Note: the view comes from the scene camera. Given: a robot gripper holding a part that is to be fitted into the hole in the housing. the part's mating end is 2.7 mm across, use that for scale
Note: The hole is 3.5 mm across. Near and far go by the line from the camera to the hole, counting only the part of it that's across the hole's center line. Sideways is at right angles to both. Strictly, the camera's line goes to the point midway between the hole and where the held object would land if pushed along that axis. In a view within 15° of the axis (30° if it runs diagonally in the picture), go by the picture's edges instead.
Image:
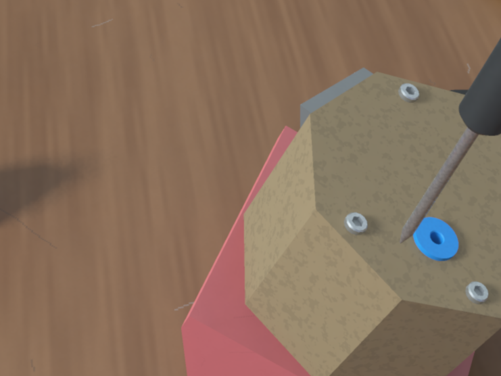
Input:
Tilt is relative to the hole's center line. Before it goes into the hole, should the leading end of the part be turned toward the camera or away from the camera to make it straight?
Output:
away
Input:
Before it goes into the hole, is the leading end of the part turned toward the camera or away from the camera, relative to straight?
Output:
toward
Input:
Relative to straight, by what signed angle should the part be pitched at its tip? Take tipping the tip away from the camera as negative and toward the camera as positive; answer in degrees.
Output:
-1.8°
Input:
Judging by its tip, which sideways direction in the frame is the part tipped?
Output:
Right
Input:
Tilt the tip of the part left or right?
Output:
Left
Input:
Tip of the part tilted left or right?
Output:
Right
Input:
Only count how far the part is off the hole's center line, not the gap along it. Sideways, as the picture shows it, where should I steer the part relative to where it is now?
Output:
Further right
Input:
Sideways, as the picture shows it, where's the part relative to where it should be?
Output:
Too far left
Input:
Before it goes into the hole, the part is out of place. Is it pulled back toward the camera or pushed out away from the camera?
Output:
Pulled back
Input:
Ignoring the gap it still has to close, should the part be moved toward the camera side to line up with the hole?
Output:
No
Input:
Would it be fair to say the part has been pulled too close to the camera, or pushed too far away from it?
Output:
pulled
